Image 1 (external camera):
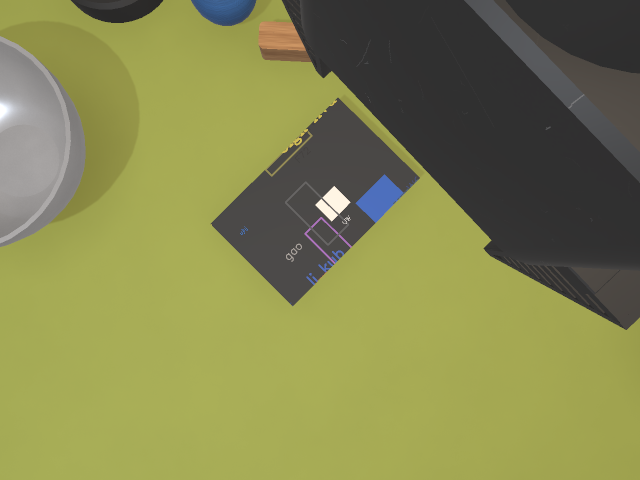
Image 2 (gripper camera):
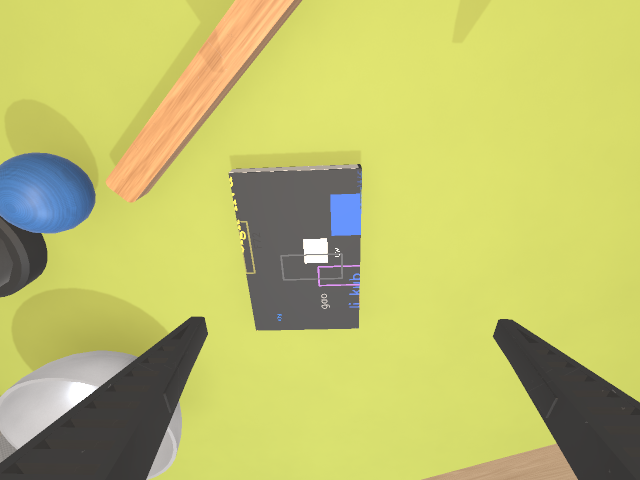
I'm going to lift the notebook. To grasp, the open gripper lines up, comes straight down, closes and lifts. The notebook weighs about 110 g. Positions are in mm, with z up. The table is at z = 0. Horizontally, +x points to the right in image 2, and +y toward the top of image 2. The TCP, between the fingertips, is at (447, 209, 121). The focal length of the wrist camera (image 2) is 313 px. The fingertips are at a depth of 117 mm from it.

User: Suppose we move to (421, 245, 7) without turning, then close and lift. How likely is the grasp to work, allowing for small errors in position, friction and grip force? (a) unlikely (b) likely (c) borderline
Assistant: a
